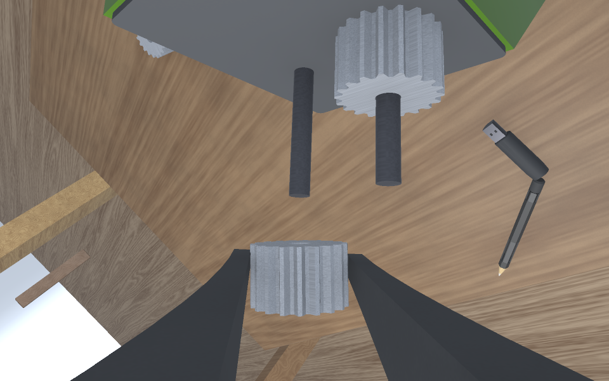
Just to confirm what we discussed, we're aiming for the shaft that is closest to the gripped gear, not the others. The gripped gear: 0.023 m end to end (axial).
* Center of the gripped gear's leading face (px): (298, 243)
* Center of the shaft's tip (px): (299, 195)
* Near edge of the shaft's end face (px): (299, 193)
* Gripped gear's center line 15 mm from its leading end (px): (299, 282)
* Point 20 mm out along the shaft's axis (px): (297, 246)
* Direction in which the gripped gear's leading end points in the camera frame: [-0.01, -1.00, 0.06]
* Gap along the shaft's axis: 19 mm
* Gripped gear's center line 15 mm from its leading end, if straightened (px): (297, 283)
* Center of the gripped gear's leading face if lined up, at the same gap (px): (297, 243)
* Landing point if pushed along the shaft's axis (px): (300, 194)
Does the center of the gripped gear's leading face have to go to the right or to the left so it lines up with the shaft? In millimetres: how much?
0 mm
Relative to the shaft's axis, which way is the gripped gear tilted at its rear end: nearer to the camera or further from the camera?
Further
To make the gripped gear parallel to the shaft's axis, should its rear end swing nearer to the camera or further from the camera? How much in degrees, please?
Nearer, 8°
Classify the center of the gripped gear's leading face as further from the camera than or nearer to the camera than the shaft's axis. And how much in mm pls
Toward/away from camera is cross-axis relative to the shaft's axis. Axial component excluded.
Hard to tell from this view: probably between 8 mm nearer and 2 mm further. I'd look again from closer, or from another side.
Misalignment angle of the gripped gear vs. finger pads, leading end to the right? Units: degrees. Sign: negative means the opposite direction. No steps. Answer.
-4
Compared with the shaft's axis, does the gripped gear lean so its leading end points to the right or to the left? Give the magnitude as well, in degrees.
Left, 3°
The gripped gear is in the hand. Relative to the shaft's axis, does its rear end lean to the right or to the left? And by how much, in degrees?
Right, 3°
